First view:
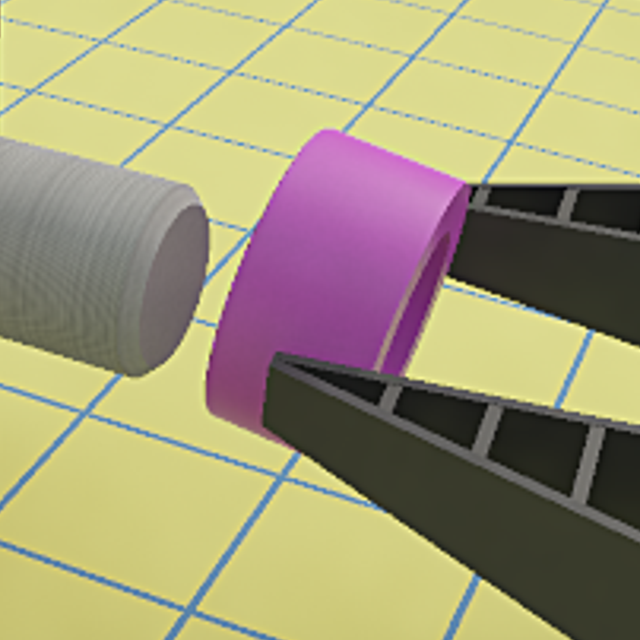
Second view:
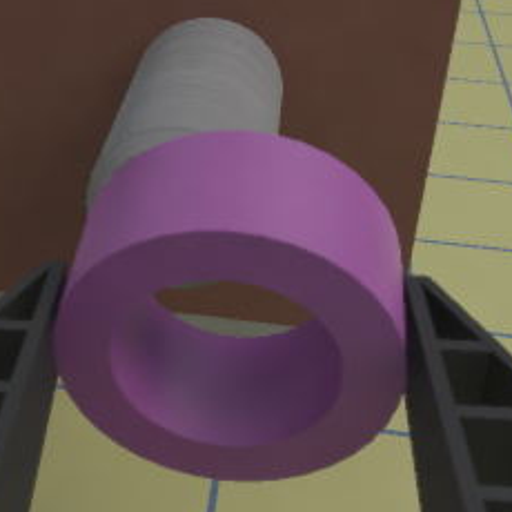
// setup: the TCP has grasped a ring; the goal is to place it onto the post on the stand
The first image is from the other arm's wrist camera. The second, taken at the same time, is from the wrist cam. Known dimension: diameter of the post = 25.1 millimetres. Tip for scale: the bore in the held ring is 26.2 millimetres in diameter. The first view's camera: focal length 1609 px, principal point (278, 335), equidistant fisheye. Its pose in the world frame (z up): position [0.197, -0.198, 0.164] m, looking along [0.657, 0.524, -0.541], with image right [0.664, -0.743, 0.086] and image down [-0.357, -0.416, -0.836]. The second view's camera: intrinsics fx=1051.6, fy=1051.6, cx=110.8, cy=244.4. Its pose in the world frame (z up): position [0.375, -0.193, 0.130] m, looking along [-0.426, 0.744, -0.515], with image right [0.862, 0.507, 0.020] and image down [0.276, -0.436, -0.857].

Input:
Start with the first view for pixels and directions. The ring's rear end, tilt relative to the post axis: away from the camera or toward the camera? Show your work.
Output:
If it were straight, the ring would be seen about 74° from end-on
It's seen about 79° from end-on
Its rear end leans 79 - 74 = 5° away from the camera, so its leading end points toward the camera
Answer: away
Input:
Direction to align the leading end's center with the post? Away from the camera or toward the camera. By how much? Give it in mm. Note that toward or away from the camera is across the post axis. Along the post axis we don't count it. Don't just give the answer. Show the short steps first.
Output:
The first view: leading end at (271, 271), post at (176, 286)
The second view: leading end at (238, 261), post at (174, 218)
Let g be the gap along the axis, d the offset away from the first view's camera, and s the offset downward in the first view
s ≈ -5.0 mm
In the first view it looks 11.2 mm out along the axis: 0.94 g + 0.33 d = 11.2
In the second view it looks 9.2 mm across the axis (right is positive): 0.92 d - 0.39 s = 9.2
Solving: g = 9.1 mm, d = 7.9 mm
Answer: toward, 7.9 mm
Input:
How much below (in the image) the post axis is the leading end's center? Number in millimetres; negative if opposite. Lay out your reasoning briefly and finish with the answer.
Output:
Leading end at (271, 271), post at (176, 286)
Gap along the axis ≈ 9.1 mm
Pushed straight on, it lands at (206, 253)
Its miss has a component of 39.3 px up in the image
Scale that way ≈ 7.93 px/mm
Offset = 39.3 / 7.93 = 5.0 mm
Answer: -5.0
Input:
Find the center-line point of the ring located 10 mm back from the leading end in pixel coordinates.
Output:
(344, 301)
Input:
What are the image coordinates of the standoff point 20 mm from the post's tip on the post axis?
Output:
(327, 329)
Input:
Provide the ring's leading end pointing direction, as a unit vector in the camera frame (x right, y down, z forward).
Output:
[-0.91, -0.38, 0.18]
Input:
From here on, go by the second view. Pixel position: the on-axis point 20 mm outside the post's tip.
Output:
(152, 299)
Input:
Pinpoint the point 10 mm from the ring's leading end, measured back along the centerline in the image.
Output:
(231, 315)
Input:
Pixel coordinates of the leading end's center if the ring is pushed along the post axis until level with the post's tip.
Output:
(243, 226)
